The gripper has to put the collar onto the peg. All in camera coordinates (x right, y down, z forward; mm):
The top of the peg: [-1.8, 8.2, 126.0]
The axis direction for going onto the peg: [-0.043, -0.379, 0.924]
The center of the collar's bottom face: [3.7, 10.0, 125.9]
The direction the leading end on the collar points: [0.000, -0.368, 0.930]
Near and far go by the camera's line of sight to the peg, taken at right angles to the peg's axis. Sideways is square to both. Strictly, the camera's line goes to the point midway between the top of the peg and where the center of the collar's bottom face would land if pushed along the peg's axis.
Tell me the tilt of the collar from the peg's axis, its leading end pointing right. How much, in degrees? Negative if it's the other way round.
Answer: 2
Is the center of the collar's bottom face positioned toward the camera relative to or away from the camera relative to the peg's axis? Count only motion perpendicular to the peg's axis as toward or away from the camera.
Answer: away
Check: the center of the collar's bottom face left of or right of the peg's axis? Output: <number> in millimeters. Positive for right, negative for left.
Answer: 5
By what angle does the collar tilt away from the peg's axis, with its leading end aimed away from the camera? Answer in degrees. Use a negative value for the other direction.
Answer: 1
